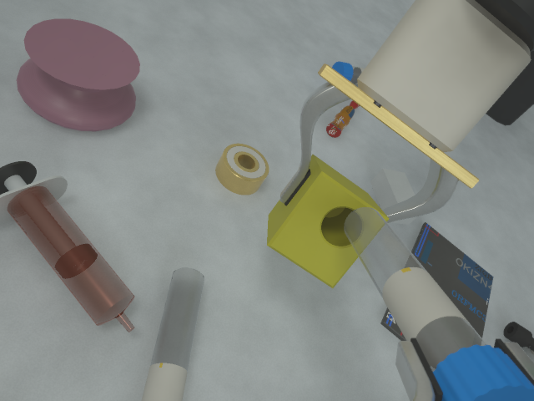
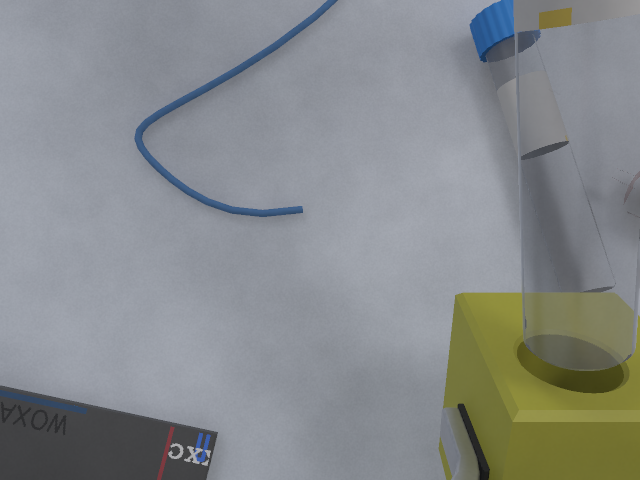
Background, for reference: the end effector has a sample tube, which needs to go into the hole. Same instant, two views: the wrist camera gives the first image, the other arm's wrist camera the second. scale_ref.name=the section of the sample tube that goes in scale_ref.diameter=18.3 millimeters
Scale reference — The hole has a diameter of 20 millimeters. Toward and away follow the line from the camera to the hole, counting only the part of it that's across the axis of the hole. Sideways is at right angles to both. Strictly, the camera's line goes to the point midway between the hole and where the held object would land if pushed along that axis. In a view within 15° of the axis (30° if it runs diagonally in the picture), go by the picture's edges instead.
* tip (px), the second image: x=577, y=343
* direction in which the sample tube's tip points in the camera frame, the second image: [0.16, 0.92, 0.36]
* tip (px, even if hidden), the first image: x=362, y=224

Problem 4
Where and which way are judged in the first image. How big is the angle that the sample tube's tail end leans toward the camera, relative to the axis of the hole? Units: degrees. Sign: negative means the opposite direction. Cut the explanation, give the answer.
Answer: -9
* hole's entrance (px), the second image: x=569, y=358
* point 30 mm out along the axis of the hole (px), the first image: x=352, y=250
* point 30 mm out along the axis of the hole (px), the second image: x=599, y=219
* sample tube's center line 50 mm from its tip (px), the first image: x=403, y=283
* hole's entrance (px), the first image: x=341, y=227
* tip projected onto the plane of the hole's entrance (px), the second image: x=567, y=385

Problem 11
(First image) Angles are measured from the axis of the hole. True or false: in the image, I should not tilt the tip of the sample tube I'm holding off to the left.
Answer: True

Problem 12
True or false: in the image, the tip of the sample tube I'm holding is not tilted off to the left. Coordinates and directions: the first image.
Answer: False

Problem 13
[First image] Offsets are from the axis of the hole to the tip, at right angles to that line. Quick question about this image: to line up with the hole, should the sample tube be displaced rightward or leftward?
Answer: It should be displaced leftward.
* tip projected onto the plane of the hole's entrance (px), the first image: x=358, y=218
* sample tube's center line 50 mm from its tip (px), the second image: x=581, y=51

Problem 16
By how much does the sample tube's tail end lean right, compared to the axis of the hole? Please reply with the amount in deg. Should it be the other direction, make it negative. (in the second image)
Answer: -9

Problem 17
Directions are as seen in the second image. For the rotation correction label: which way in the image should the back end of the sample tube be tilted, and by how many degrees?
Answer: Right, 9°
